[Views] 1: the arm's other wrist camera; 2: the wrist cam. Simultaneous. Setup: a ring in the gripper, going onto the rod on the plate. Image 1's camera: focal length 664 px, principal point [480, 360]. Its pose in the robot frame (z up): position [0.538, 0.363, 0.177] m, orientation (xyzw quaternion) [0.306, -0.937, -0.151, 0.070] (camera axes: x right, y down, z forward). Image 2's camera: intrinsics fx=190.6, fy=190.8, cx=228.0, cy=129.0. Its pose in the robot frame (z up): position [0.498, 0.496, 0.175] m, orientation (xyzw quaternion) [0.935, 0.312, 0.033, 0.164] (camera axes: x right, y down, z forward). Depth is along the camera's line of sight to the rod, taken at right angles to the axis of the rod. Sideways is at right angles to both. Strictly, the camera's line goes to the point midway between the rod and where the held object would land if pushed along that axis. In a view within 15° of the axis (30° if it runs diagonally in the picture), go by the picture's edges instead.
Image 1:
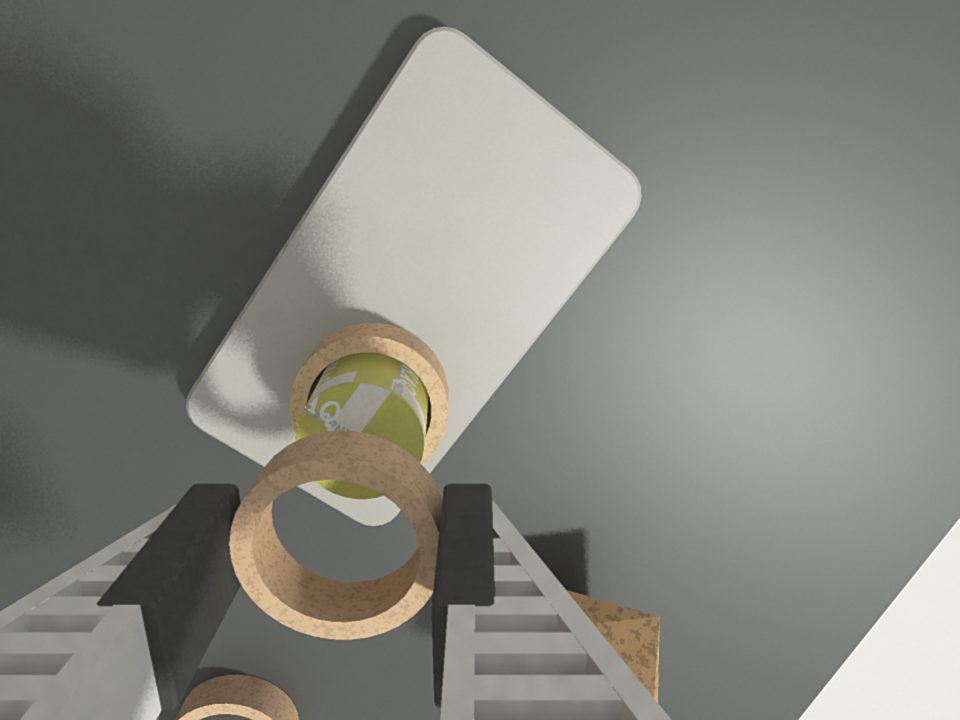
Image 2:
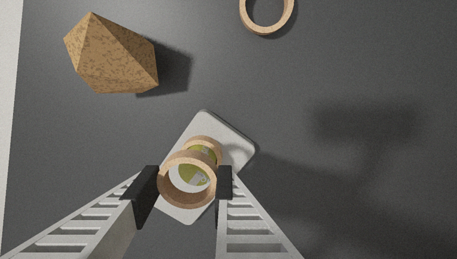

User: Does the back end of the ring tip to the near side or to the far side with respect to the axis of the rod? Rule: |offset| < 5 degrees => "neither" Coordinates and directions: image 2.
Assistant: neither
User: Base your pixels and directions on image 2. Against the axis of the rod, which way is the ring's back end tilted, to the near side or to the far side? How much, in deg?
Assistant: Near side, 1 degree
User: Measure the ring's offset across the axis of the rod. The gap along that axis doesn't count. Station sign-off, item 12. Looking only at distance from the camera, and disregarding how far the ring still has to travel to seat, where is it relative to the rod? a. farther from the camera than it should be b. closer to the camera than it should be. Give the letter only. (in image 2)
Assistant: b
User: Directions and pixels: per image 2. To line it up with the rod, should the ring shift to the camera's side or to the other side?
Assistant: the other side
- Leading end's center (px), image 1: [348, 518]
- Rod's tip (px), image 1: [360, 443]
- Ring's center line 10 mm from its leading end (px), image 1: [337, 551]
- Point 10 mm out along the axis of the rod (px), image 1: [352, 467]
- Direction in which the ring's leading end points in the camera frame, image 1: [0.00, -0.33, 0.94]
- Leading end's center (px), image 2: [190, 174]
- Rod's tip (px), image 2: [195, 170]
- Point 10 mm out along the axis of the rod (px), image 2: [192, 179]
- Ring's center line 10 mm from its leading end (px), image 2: [187, 183]
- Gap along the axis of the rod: 15.6 mm
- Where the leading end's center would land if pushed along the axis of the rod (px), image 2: [195, 162]
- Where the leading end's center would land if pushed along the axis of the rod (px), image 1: [360, 475]
